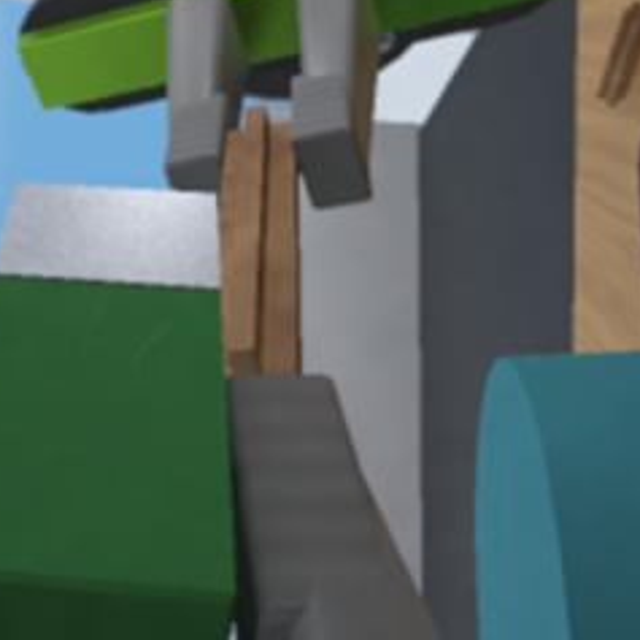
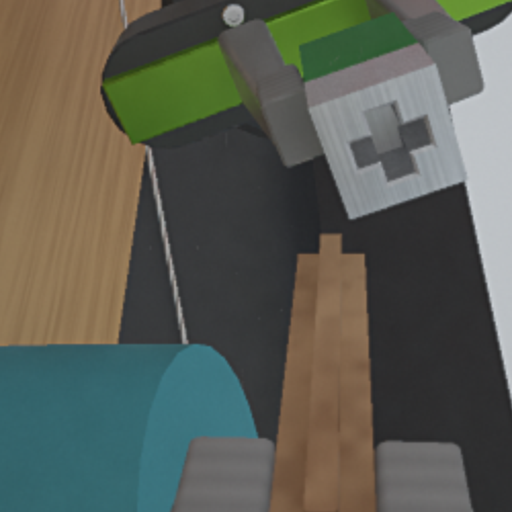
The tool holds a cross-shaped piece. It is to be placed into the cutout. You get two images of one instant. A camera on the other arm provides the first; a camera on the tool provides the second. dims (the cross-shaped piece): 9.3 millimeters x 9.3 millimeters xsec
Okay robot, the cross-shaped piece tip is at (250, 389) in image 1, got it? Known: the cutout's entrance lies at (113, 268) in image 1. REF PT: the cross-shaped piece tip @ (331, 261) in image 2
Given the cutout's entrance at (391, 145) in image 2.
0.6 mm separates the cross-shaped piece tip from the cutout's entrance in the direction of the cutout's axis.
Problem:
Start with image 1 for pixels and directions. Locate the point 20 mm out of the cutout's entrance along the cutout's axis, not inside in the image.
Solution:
(126, 146)
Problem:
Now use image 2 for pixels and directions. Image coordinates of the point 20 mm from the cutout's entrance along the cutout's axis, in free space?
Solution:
(419, 211)
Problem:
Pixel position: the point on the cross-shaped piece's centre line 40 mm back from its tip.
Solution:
(323, 495)
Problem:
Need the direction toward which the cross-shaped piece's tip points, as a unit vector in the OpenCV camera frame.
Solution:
[0.00, -0.44, 0.90]
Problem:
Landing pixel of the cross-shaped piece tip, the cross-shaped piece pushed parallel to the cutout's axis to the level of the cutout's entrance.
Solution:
(331, 259)
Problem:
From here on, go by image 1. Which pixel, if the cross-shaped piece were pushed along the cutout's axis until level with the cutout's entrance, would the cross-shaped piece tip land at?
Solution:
(250, 394)
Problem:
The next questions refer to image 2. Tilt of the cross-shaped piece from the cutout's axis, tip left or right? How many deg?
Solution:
Right, 6°
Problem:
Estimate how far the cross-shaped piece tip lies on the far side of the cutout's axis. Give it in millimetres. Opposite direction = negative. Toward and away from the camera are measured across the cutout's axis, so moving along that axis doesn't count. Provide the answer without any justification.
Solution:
15
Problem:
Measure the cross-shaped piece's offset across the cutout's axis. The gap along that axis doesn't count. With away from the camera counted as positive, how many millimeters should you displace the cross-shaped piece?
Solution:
-15 mm
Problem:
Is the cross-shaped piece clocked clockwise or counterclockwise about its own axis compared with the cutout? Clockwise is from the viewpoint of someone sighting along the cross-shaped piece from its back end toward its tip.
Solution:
Clockwise
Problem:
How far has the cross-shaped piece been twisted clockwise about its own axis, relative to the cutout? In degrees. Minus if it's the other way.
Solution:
18
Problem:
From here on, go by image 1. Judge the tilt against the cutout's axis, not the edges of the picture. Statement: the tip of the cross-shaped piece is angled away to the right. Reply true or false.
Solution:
false
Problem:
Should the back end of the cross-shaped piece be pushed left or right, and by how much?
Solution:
Left, 6°
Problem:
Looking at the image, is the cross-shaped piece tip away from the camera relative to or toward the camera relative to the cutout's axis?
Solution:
Away
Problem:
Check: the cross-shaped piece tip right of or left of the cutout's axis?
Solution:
Right
